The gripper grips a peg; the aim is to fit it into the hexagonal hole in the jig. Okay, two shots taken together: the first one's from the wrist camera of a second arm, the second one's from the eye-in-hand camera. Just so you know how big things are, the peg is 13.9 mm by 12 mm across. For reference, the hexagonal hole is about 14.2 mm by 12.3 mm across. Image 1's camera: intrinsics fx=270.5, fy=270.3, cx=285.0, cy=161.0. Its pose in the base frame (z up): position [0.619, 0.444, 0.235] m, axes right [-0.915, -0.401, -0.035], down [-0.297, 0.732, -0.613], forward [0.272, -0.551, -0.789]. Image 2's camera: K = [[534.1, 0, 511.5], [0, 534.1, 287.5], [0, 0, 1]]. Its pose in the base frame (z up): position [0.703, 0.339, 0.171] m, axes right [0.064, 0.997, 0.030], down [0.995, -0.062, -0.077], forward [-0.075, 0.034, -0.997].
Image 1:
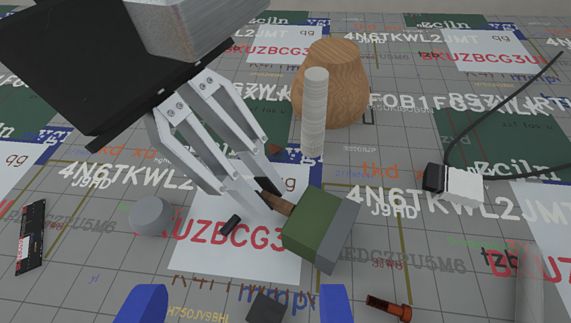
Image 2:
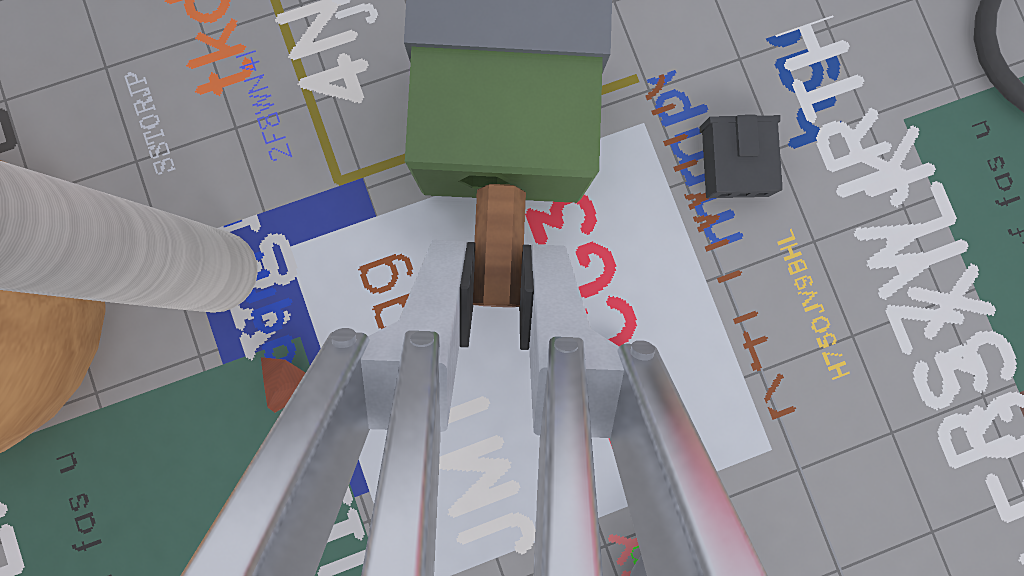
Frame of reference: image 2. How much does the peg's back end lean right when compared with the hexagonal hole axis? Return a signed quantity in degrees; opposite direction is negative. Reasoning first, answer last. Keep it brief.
Tip at (501, 189)
30 mm back along its center line: (496, 295)
If it were straight, that would be at (496, 295)
The difference has a component of 0.0 px left
At about 3.59 px/mm, that's 0.0 / 3.59 = 0.0 mm
Its back end leans asin(0.0 / 30) = 0° that way
Answer: 0
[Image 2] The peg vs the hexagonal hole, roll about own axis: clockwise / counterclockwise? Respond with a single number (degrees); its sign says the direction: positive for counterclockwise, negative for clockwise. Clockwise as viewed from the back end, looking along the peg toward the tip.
0
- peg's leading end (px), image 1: (293, 211)
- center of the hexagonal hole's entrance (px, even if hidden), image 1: (297, 208)
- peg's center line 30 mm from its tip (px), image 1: (264, 197)
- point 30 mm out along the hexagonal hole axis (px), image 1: (268, 194)
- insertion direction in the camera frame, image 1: [0.87, 0.37, -0.33]
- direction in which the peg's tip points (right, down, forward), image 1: [0.87, 0.37, -0.33]
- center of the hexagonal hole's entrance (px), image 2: (484, 182)
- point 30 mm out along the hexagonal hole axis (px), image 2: (479, 287)
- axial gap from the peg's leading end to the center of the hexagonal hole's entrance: 2.0 mm
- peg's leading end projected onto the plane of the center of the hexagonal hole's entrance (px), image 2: (501, 182)
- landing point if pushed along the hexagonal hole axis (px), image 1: (294, 212)
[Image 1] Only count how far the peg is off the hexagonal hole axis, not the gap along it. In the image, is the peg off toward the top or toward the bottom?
Bottom
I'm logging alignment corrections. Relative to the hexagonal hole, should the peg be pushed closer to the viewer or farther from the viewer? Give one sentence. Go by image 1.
It should be pushed farther from the viewer.
